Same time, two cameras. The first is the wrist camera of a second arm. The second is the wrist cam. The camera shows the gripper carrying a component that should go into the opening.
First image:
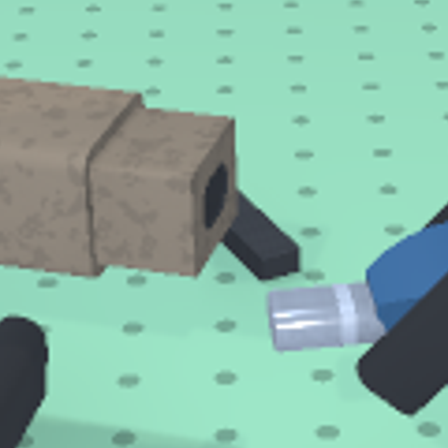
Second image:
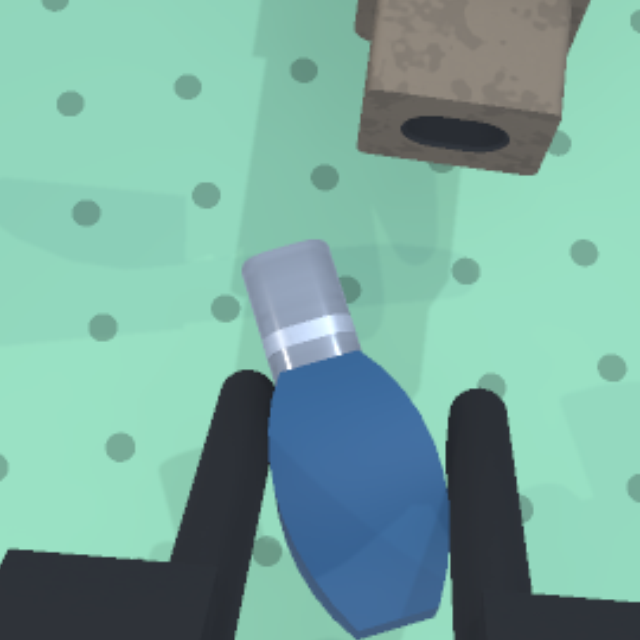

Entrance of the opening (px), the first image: (215, 196)
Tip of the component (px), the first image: (271, 321)
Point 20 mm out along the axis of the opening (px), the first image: (355, 214)
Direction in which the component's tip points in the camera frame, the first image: [-0.99, 0.09, -0.12]
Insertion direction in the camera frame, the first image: [-0.96, -0.13, 0.23]
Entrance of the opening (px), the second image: (455, 134)
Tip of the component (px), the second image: (283, 255)
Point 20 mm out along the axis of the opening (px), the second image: (434, 317)
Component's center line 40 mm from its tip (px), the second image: (396, 623)
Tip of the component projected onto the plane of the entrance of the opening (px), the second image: (299, 147)
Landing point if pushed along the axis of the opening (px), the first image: (181, 308)
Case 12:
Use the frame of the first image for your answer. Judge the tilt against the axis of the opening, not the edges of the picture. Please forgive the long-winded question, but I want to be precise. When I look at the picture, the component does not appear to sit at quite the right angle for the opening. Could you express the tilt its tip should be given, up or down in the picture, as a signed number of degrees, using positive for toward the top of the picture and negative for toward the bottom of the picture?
+13°
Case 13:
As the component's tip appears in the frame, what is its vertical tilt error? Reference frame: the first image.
Tip tilted down
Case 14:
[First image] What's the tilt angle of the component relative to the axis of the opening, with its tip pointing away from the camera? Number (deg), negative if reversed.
-20
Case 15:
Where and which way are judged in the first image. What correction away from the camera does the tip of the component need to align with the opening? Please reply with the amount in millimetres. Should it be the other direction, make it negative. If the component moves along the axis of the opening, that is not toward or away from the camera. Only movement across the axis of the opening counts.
8.9
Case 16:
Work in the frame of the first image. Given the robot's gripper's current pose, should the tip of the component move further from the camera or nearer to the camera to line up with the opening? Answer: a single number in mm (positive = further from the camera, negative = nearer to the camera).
8.9
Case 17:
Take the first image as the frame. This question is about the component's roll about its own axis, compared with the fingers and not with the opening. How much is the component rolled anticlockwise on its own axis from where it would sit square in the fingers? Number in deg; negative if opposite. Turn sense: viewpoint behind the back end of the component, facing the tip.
0
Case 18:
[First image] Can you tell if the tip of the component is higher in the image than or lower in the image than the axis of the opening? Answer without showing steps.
Lower
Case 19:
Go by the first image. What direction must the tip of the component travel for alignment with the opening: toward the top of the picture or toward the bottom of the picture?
Up
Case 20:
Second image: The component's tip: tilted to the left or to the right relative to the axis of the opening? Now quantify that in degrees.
Left, 24 deg
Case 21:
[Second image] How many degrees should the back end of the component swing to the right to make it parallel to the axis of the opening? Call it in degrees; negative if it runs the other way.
-24
